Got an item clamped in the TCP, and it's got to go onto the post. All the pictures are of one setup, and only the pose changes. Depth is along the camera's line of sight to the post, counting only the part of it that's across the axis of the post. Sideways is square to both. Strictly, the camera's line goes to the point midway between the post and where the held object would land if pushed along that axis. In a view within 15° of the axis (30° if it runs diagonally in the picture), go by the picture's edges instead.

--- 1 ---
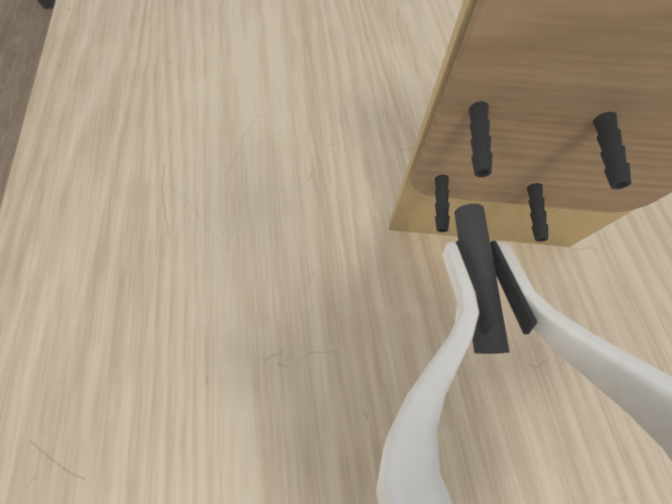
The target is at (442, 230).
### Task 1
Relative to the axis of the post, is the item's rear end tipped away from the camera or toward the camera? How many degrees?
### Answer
away, 2.5 deg
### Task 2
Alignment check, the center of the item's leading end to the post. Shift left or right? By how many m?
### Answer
left, 0.0080 m

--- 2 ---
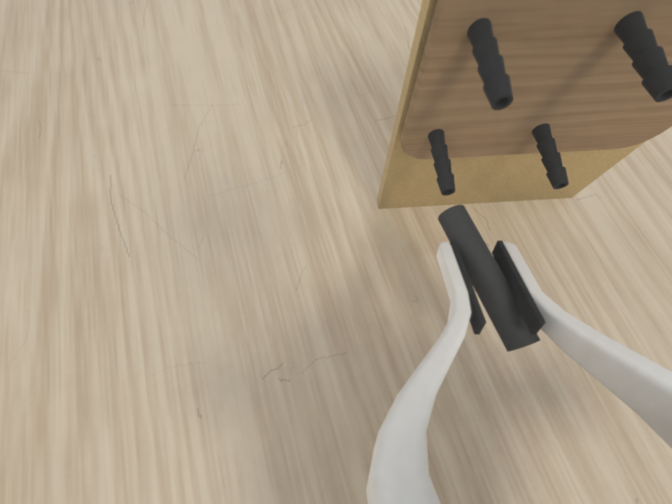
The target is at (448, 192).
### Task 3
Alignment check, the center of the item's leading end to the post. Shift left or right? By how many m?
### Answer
right, 0.0005 m

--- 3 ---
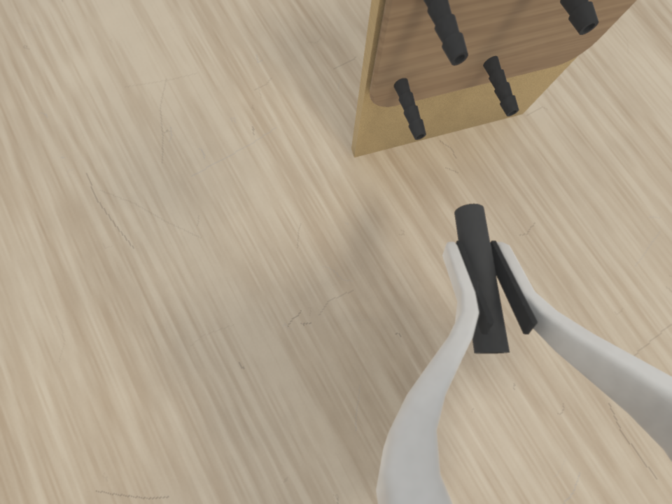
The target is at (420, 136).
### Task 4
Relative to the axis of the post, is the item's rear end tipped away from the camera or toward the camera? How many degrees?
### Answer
toward, 15.8 deg
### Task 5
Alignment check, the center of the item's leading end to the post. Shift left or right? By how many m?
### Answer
left, 0.0057 m

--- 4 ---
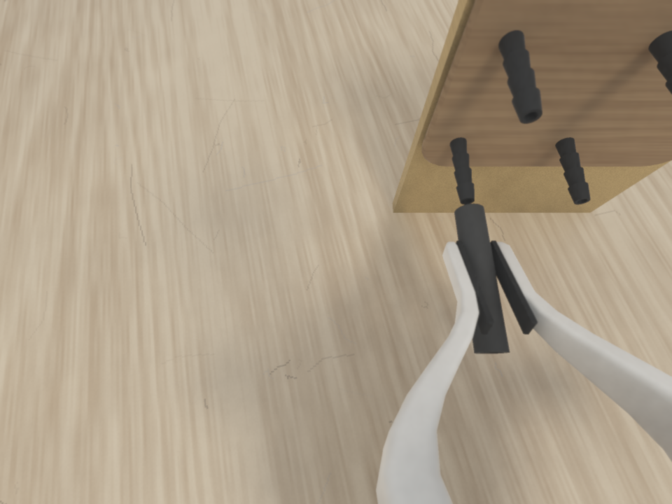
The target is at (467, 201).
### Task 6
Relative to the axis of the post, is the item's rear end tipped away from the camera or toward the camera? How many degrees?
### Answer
0.0 deg
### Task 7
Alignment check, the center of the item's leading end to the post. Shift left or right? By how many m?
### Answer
0.0000 m
